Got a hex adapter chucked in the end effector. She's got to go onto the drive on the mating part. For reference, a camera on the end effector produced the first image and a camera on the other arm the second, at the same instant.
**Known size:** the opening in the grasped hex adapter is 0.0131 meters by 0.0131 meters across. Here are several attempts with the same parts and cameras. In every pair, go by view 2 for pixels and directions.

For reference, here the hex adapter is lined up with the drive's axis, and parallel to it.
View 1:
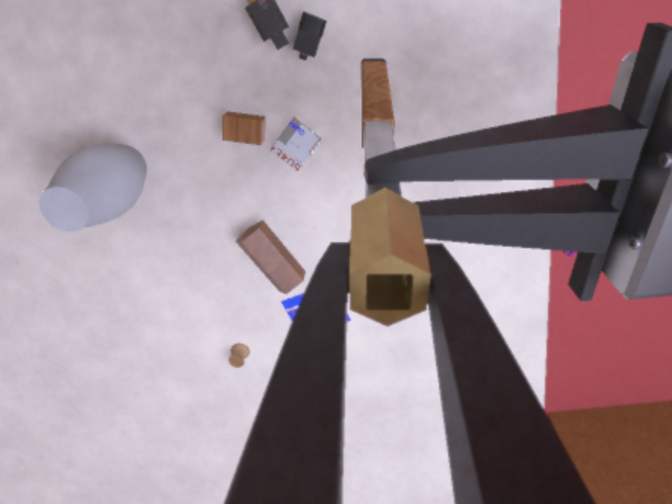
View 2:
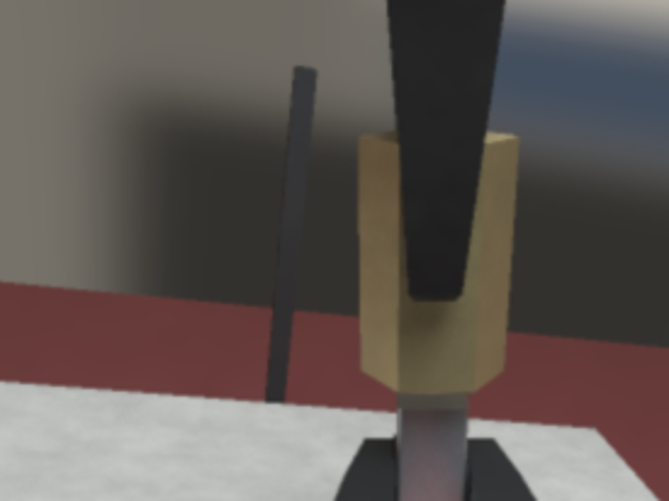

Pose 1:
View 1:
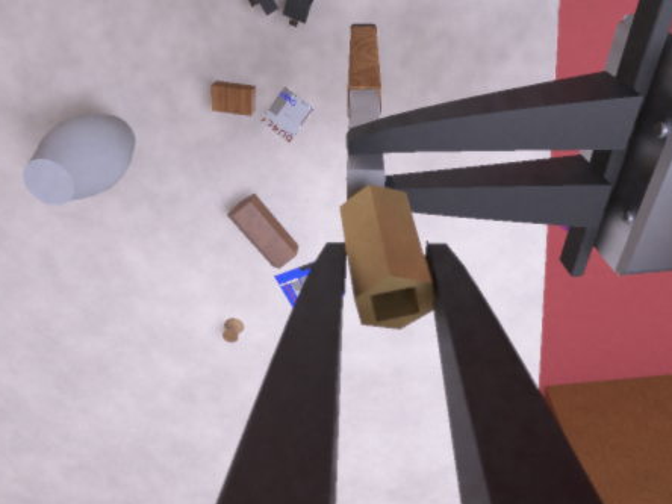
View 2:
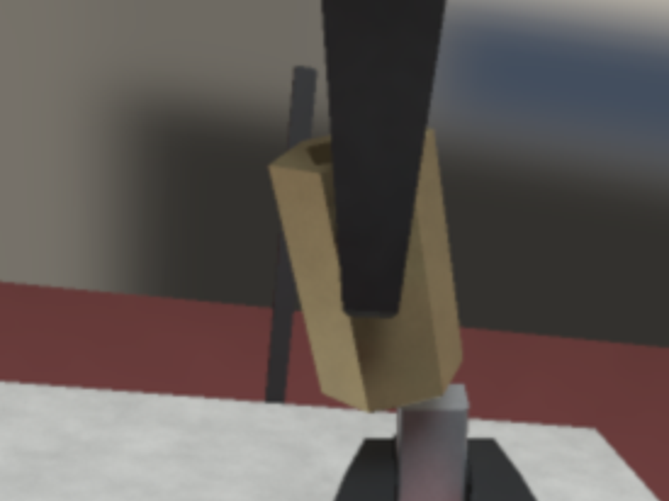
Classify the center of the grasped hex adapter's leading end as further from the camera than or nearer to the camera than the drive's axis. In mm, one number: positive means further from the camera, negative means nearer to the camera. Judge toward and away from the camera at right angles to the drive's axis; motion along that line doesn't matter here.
-3.5
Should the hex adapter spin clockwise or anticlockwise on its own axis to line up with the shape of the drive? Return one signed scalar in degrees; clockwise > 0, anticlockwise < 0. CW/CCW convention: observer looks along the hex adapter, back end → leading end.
10
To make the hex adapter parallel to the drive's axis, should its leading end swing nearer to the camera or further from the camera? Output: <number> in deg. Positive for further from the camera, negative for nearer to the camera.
-8
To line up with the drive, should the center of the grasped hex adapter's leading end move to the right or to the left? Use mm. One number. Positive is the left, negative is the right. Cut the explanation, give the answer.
-7.0

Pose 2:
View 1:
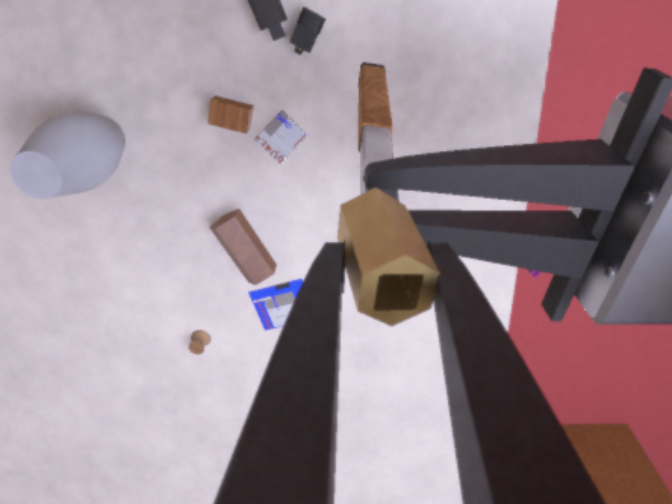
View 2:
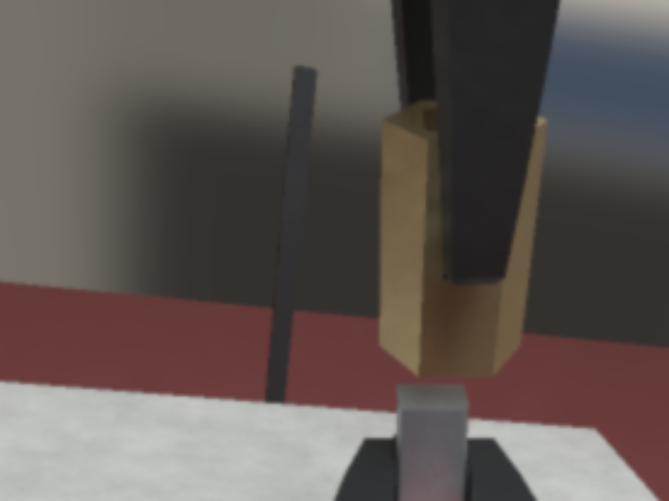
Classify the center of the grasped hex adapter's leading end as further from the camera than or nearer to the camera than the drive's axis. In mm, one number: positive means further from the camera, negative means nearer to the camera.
4.2
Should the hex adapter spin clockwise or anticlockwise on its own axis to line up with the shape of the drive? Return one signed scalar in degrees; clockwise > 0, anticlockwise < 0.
1
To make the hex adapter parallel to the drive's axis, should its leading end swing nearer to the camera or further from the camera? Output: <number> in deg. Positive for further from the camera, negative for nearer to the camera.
-10
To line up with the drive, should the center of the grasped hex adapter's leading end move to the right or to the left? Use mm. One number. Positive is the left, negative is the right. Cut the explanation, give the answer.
3.1

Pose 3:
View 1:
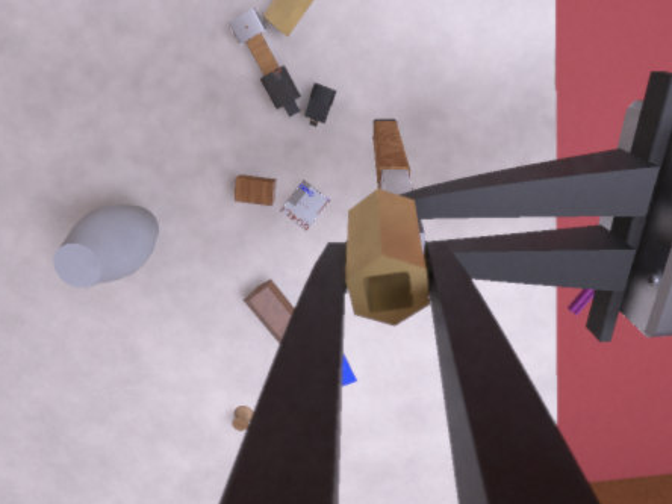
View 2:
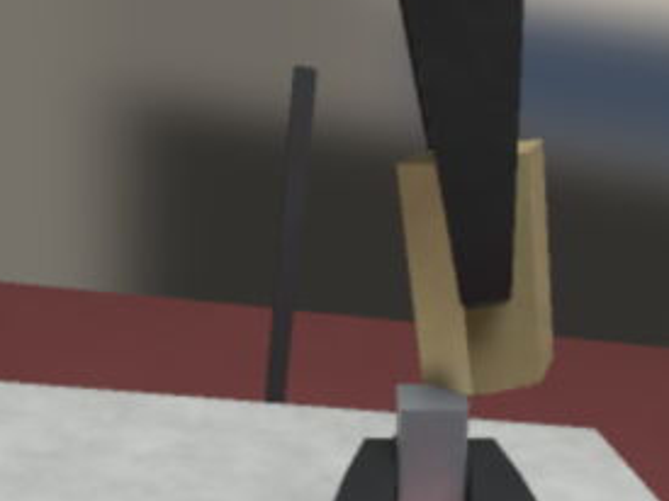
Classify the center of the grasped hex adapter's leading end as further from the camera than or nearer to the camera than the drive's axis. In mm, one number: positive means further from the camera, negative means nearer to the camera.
9.6
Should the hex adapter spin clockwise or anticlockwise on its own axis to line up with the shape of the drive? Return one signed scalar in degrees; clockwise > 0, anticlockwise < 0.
10
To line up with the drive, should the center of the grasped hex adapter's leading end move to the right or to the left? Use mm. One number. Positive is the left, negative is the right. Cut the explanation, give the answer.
10.4
